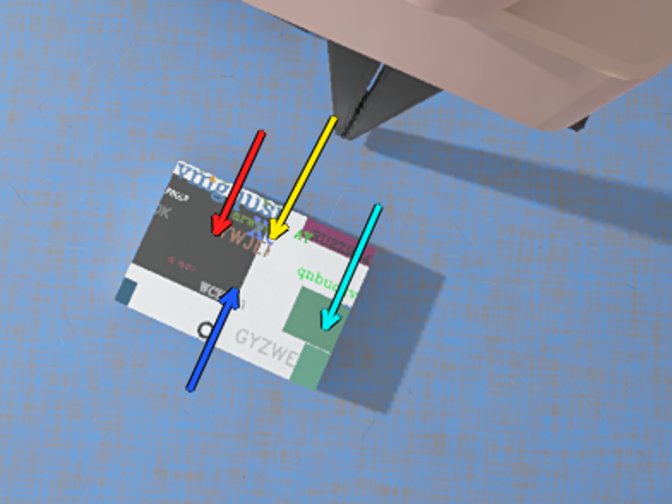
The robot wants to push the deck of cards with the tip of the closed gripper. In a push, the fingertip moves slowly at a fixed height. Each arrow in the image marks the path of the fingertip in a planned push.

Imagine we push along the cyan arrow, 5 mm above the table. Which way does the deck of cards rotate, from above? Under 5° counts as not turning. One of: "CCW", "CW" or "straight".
CW
